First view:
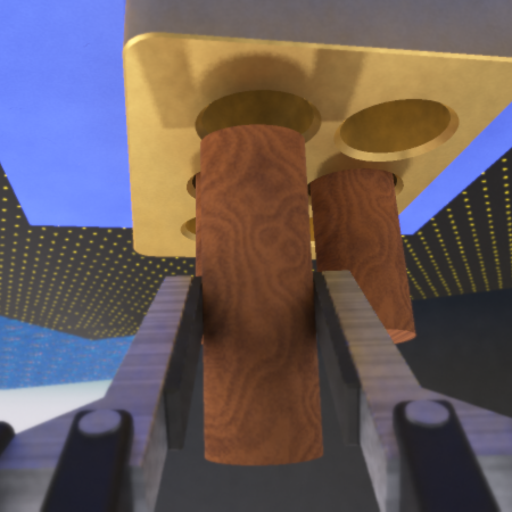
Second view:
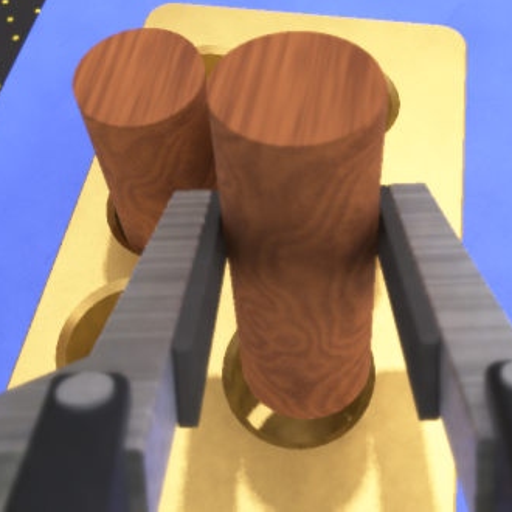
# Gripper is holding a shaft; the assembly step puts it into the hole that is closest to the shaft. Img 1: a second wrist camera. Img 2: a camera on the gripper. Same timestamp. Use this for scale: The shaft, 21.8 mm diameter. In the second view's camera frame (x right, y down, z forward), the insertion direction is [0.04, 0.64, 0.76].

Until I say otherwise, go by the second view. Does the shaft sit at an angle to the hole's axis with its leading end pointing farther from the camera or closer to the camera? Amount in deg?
10° closer
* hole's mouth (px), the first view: (258,126)
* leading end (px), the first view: (252,144)
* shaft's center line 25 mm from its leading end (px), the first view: (256,263)
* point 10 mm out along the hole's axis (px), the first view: (260,168)
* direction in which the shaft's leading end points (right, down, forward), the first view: [-0.03, -0.97, 0.24]
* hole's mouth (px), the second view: (298,369)
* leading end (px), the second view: (305,357)
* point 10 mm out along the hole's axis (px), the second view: (296,345)
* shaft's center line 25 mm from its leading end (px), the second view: (302,265)
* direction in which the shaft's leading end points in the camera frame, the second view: [0.04, 0.76, 0.65]
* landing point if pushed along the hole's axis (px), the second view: (306,367)
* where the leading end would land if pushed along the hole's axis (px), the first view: (251,127)
